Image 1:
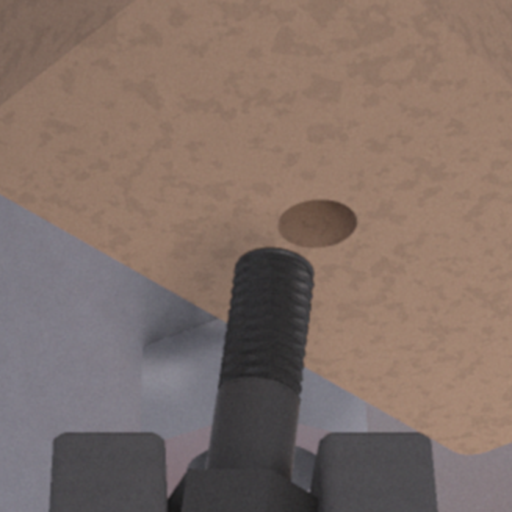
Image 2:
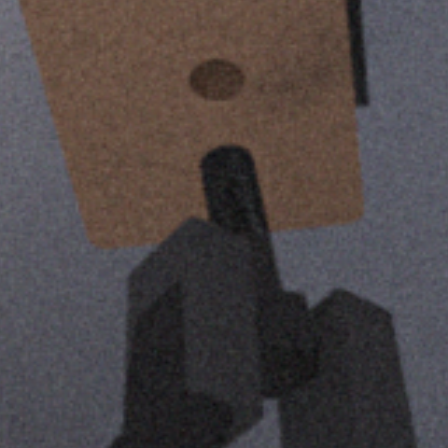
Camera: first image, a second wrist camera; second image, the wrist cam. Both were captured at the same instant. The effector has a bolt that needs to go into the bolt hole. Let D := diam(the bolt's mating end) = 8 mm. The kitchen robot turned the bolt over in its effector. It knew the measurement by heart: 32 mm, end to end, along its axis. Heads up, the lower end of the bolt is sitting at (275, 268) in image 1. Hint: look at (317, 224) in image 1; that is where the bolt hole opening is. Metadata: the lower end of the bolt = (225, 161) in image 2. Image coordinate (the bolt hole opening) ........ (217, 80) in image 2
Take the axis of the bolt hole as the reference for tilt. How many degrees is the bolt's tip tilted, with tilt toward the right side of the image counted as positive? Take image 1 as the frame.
8°
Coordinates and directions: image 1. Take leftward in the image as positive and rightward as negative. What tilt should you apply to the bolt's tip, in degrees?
8°
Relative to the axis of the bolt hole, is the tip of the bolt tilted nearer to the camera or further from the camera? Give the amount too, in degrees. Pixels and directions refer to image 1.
0°
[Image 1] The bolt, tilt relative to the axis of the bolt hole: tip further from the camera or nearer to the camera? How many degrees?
0°
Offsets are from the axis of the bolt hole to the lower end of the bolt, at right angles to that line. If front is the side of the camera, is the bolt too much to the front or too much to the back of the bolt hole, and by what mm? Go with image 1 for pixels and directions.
Too much to the front, 5.5 mm.
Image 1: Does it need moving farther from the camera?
Yes.
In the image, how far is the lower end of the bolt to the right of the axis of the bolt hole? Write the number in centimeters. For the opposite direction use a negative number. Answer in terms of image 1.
-0.44
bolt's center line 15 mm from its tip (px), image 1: (257, 404)
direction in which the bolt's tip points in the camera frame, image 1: [0.14, -0.89, 0.44]
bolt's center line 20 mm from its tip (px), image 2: (251, 286)
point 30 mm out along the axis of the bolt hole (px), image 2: (226, 250)
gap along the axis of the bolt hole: 0.91 cm
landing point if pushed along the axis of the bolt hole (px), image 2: (223, 115)
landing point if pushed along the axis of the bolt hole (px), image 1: (272, 193)
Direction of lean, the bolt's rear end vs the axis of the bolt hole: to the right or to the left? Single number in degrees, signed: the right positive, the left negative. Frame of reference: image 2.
7
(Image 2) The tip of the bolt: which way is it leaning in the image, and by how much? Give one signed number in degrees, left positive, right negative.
7°
